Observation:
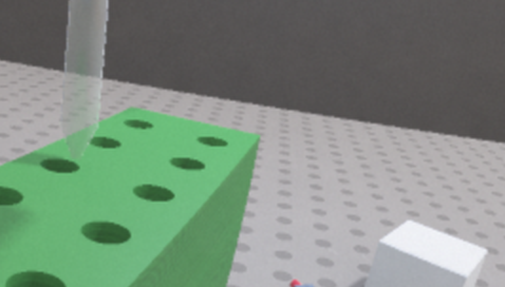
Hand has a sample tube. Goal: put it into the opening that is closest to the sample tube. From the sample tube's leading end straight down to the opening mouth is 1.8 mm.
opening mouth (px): [59, 165]
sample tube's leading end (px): [76, 157]
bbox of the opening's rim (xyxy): [40, 158, 79, 173]
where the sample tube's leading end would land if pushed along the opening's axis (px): [75, 164]

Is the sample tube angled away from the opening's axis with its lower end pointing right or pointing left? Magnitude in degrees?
right, 1.6°

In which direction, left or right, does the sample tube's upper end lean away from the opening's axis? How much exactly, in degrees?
left, 1.6°

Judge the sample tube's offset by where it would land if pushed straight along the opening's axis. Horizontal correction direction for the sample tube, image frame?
left

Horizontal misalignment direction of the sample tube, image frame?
right

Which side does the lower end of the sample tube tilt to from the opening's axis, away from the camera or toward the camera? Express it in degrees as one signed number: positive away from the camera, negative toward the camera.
-2.9
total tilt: 3.3°
